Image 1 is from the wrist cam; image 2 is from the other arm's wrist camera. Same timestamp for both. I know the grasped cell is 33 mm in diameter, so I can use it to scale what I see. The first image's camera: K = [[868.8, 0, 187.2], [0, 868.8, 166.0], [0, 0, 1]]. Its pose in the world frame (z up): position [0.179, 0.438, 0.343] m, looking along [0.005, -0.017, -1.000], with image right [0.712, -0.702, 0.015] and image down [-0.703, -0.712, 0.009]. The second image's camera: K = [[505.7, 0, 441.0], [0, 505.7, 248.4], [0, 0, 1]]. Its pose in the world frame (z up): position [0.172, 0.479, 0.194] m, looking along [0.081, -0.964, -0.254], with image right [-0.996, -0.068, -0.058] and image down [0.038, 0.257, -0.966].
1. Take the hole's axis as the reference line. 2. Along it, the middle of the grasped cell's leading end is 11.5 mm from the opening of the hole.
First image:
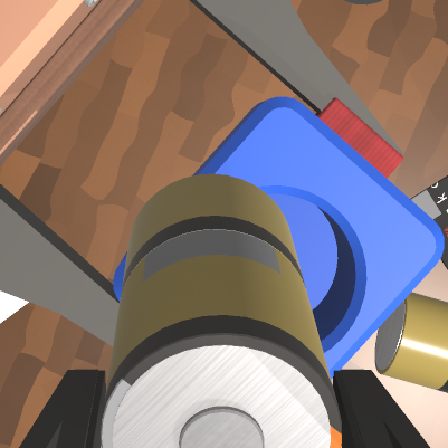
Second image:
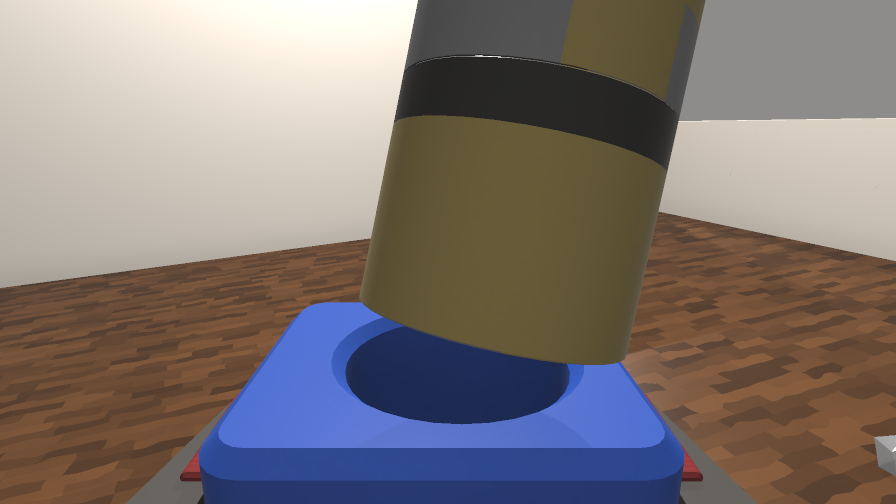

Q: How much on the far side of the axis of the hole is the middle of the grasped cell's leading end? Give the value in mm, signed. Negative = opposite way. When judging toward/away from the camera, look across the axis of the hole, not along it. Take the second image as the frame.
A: -15
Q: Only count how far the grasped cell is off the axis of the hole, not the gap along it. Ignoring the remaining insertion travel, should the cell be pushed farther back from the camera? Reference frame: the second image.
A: Yes.
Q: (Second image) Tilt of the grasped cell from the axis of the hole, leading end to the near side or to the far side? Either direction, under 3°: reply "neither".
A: near side
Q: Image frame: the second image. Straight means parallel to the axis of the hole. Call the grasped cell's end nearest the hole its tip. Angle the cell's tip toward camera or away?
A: away
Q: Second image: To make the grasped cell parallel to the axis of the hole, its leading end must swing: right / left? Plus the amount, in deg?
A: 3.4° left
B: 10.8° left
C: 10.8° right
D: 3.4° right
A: C
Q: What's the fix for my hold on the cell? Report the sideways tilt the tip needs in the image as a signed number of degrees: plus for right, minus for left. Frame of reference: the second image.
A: 10.8°
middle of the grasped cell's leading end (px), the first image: [210, 249]
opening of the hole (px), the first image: [274, 277]
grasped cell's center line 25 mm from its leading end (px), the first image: [213, 310]
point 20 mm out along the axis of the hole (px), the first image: [282, 295]
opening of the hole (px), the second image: [456, 351]
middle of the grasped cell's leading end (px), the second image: [489, 322]
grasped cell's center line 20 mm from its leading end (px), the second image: [521, 166]
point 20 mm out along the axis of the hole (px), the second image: [457, 230]
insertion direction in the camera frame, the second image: [0.00, 0.97, 0.25]
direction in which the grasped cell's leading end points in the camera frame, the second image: [-0.20, 0.98, 0.04]
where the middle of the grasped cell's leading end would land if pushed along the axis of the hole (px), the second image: [486, 404]
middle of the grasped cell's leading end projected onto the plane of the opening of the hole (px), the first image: [210, 241]
